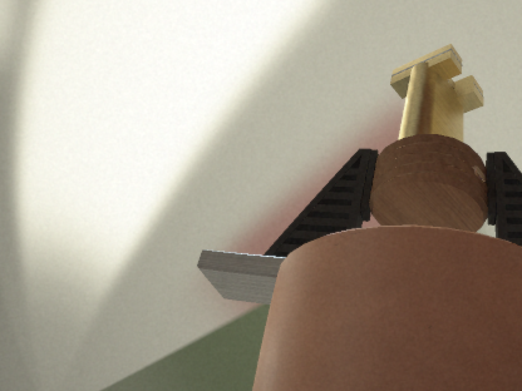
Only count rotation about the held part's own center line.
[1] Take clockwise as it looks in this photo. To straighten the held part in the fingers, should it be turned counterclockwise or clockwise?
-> Clockwise

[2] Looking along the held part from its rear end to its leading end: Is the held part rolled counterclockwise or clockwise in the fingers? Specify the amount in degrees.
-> Counterclockwise, 30°

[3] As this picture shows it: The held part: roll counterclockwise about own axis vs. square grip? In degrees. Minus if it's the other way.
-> +30
